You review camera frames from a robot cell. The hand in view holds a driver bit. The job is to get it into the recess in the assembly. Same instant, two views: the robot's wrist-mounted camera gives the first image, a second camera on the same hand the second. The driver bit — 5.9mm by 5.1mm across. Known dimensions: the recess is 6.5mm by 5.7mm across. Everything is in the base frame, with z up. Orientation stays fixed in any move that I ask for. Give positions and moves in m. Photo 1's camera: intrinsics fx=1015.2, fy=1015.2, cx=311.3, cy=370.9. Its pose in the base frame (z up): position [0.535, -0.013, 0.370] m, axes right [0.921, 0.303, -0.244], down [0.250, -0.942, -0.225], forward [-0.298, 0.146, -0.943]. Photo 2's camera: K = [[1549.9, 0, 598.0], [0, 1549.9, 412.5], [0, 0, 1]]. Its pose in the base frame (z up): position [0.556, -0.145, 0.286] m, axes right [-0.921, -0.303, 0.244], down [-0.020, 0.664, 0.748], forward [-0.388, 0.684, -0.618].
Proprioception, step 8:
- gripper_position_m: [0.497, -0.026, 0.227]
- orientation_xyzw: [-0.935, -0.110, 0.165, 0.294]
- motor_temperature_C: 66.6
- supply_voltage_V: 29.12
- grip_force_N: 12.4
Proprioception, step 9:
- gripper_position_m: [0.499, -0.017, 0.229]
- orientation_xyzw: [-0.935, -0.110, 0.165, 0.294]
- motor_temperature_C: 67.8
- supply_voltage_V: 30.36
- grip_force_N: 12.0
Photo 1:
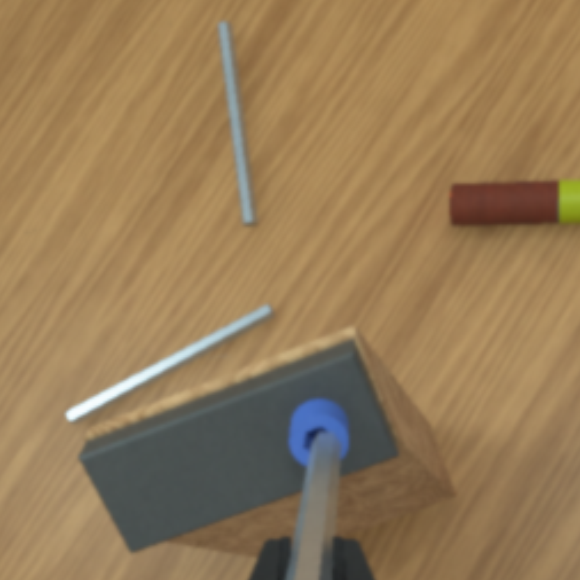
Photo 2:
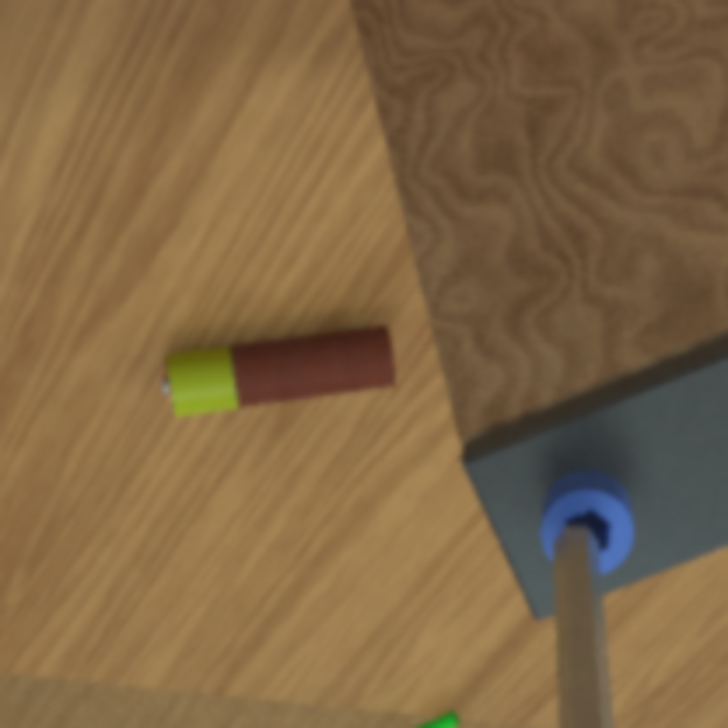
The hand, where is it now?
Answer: [0.499, -0.017, 0.229]
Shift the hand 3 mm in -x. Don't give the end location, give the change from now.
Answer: [-0.003, 0.000, 0.000]
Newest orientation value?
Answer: [-0.935, -0.110, 0.165, 0.294]
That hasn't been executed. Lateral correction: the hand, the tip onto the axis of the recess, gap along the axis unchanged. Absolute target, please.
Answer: [0.498, -0.018, 0.229]
